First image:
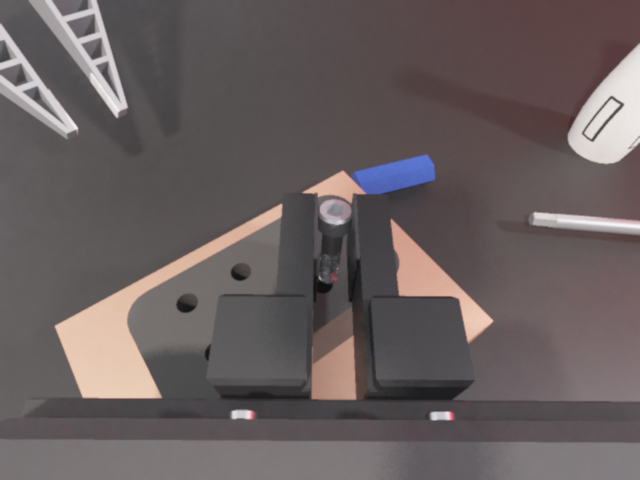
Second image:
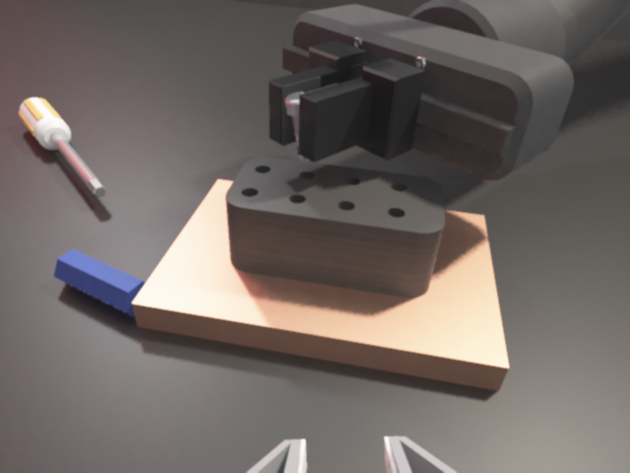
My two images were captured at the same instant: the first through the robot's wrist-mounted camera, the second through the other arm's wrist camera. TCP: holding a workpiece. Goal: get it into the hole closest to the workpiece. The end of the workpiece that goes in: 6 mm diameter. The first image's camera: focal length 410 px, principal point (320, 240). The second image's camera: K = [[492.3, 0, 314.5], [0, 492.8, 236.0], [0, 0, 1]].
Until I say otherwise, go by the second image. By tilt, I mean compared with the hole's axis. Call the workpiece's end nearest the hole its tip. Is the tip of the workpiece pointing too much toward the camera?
No
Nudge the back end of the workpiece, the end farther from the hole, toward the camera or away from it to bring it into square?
Away from it
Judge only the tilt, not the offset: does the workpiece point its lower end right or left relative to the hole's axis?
Right
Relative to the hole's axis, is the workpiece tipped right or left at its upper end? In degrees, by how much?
Left, 9 degrees
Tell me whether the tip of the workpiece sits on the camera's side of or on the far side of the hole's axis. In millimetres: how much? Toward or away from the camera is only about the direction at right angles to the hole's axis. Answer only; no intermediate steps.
Far side, 2 mm
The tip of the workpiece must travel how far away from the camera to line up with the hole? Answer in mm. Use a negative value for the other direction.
-2
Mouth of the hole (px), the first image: (322, 284)
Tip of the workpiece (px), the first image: (328, 276)
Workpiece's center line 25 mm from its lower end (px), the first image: (334, 215)
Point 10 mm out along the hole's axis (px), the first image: (323, 268)
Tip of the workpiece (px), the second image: (306, 158)
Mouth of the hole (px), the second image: (307, 175)
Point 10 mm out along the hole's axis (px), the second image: (308, 153)
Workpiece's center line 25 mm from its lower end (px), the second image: (297, 102)
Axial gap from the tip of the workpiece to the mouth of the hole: 7 mm
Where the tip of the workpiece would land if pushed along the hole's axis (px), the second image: (305, 173)
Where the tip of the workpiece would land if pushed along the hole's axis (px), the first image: (327, 286)
